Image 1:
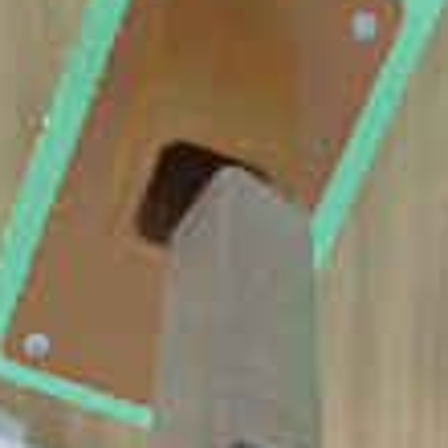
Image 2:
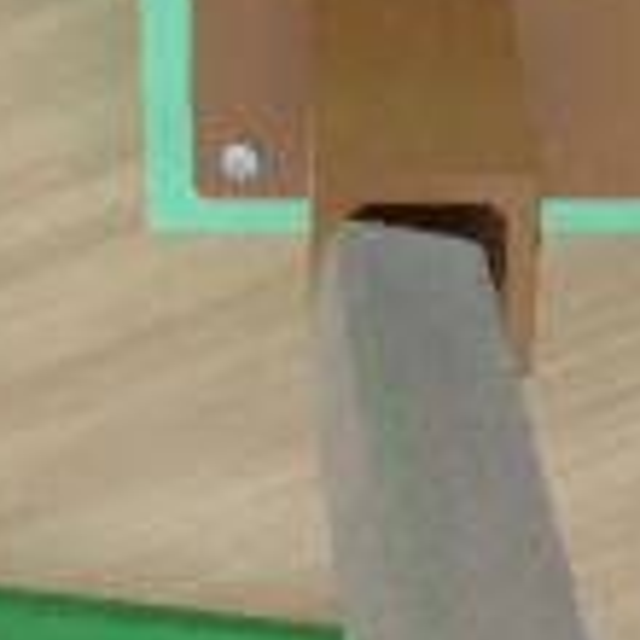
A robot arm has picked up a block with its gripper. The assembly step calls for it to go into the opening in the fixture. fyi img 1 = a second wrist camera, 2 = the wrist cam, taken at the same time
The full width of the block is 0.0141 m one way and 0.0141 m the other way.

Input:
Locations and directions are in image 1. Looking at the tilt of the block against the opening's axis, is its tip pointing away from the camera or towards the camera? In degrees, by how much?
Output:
towards, 3 deg
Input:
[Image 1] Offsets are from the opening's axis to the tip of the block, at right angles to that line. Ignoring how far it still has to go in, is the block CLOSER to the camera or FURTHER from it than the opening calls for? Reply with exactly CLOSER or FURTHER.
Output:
CLOSER
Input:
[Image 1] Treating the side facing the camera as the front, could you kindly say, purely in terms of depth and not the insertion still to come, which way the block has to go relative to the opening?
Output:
Toward the back
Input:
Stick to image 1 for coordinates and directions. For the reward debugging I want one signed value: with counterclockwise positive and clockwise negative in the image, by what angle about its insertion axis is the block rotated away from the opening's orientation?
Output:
-12°
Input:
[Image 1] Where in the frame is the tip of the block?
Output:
[241, 230]
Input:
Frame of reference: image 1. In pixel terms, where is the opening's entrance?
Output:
[201, 206]
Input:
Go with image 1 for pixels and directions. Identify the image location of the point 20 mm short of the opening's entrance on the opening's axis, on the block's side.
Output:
[199, 266]
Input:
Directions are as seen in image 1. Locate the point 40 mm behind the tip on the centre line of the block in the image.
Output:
[235, 392]
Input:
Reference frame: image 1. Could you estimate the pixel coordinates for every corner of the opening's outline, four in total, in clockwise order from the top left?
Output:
[168, 136], [275, 175], [232, 273], [128, 236]
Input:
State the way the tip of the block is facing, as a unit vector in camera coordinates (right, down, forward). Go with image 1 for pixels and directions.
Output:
[0.09, -0.54, 0.84]
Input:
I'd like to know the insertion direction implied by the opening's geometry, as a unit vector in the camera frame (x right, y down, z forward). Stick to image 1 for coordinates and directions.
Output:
[0.07, -0.49, 0.87]
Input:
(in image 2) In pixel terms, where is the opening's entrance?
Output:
[424, 280]
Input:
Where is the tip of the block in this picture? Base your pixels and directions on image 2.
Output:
[393, 301]
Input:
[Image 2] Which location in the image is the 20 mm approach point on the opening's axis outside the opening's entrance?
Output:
[434, 386]
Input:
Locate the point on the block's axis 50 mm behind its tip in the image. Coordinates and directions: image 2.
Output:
[459, 626]
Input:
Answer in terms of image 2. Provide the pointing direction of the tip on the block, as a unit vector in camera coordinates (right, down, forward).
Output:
[-0.06, -0.57, 0.82]
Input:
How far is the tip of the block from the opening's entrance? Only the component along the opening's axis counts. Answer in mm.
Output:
12.4 mm
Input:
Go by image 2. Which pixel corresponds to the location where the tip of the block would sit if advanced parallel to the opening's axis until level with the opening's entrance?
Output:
[389, 238]
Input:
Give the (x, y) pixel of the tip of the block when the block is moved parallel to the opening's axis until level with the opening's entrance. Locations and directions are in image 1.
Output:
[240, 194]
